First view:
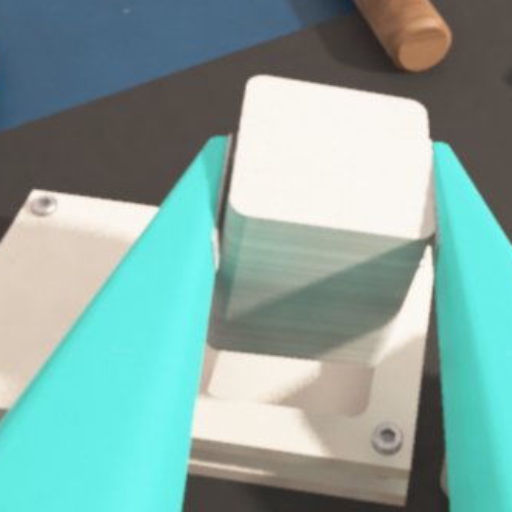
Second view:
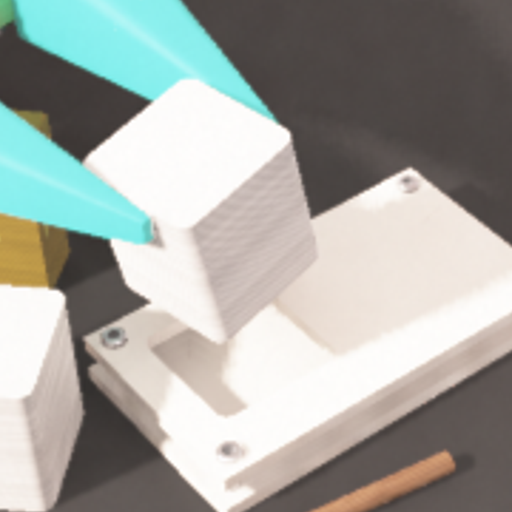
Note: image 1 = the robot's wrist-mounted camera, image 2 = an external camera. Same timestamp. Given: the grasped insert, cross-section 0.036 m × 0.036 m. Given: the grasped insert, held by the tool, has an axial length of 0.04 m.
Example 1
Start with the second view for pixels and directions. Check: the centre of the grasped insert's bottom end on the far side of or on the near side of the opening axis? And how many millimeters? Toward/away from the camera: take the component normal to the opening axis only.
Far side, 4 mm
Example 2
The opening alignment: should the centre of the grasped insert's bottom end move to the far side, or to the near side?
Near side
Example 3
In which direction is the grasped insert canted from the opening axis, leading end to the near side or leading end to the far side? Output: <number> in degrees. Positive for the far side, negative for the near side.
4.9
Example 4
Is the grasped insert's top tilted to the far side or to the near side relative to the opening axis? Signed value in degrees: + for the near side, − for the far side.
4.9
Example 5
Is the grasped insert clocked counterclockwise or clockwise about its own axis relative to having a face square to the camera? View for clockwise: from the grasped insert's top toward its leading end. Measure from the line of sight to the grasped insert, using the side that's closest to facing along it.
Counterclockwise
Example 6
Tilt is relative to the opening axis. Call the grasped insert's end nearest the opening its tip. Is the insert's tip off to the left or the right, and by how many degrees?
The right, 8.5°
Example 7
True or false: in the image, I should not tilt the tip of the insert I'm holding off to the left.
False
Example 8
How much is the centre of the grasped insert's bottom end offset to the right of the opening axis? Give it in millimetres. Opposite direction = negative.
-3
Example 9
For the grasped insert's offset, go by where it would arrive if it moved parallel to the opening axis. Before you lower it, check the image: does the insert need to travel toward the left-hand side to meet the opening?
No
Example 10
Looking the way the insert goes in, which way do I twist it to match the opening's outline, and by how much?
Clockwise, 8.9°
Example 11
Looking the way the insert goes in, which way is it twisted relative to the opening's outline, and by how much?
Counterclockwise, 8.9°
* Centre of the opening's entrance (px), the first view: (300, 337)
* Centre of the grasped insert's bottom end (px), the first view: (299, 284)
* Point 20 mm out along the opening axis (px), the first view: (301, 281)
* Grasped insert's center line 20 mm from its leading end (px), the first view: (316, 222)
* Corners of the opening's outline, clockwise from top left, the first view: (243, 266), (388, 286), (366, 419), (201, 394)
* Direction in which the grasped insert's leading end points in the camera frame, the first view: [-0.24, 0.75, 0.61]
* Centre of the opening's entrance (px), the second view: (240, 347)
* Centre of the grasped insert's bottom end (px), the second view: (222, 266)
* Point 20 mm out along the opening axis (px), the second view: (236, 290)
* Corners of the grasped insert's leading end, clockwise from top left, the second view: (120, 280), (222, 192), (325, 252), (222, 347)
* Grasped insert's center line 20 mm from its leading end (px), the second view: (205, 211)
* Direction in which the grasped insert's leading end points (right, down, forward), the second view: [0.12, 0.64, 0.76]
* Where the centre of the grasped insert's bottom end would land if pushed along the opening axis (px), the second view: (228, 338)
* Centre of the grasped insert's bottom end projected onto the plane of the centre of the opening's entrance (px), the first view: (298, 354)
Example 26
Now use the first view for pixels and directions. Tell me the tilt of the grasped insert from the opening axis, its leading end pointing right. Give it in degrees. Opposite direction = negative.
-9.6
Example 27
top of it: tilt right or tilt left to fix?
left
